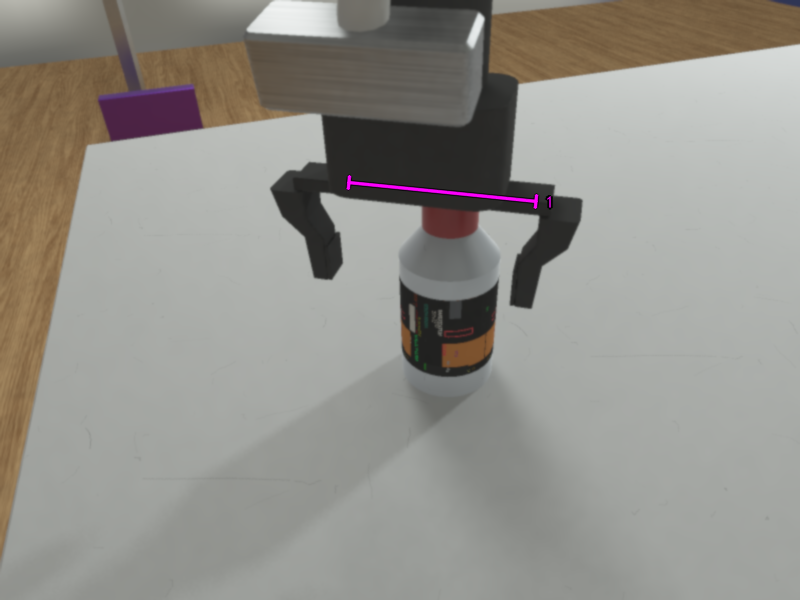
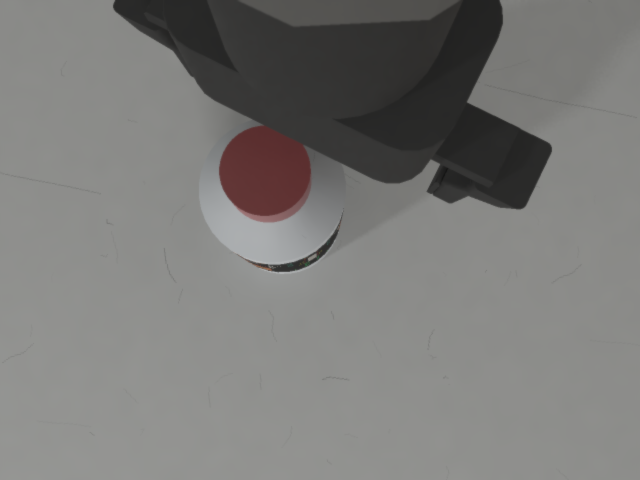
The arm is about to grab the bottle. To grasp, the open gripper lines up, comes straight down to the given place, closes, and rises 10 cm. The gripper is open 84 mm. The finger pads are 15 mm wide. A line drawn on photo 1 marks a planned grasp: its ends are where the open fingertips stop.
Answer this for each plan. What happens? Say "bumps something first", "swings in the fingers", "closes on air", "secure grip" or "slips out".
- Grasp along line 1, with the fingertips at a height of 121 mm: closes on air
